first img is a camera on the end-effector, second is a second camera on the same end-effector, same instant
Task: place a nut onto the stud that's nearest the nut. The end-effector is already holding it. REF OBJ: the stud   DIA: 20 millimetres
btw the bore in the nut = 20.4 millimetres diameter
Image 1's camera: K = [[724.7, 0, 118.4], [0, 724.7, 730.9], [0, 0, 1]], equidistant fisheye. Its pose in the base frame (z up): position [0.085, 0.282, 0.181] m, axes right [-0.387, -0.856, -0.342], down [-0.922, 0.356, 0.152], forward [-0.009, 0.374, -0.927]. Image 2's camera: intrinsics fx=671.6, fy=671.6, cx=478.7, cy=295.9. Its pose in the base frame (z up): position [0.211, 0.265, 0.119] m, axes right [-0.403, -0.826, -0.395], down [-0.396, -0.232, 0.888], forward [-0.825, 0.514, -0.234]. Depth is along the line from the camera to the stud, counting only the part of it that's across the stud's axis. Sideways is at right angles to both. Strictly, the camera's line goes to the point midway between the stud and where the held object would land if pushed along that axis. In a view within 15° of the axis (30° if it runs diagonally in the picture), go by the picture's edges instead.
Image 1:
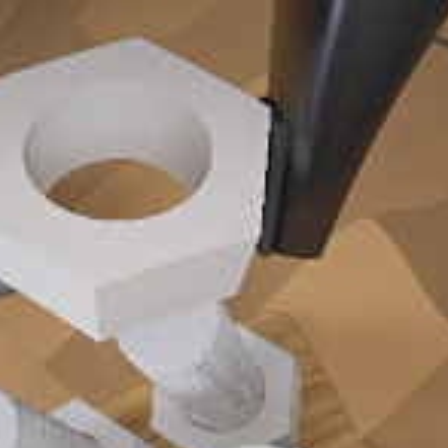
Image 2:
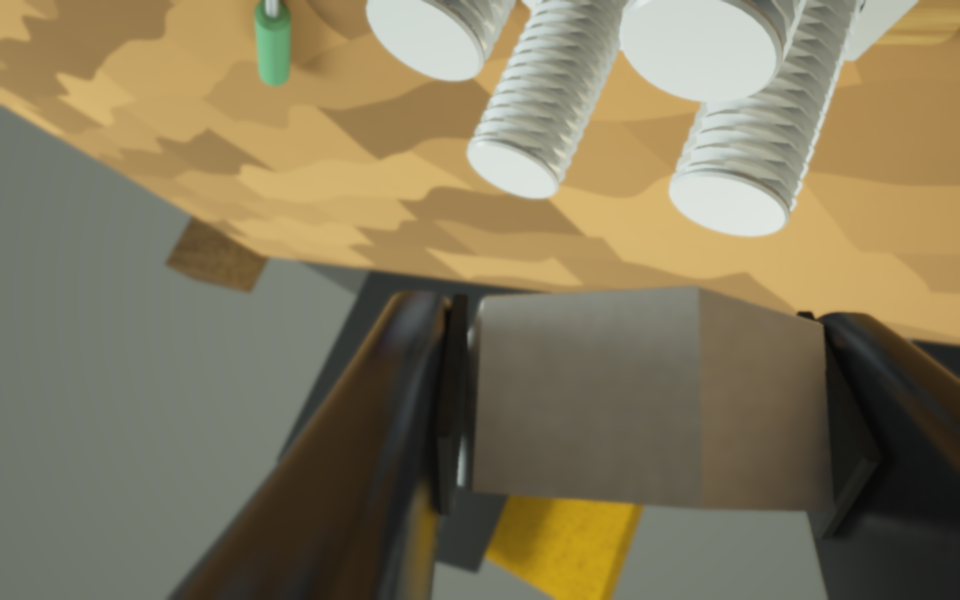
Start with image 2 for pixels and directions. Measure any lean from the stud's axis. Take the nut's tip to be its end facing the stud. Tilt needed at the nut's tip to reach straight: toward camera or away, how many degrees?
Away, 3°
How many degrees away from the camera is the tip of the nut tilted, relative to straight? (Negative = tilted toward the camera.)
-3°
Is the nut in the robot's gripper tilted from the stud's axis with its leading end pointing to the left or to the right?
left
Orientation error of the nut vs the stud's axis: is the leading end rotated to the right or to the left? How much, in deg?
left, 20°
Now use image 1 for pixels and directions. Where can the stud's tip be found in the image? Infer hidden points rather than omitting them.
x=166, y=319
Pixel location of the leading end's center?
x=117, y=218
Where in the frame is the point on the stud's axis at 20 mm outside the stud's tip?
x=128, y=271
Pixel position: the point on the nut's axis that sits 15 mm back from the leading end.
x=117, y=156
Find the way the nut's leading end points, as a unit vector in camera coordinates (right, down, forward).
[0.00, -0.18, 0.98]
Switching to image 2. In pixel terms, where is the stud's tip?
x=695, y=53
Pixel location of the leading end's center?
x=625, y=328
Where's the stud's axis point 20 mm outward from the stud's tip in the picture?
x=638, y=197
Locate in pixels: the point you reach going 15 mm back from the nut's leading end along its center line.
x=625, y=475
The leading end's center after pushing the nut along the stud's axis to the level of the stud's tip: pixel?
x=727, y=61
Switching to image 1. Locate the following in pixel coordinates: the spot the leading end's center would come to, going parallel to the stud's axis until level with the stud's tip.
x=188, y=314
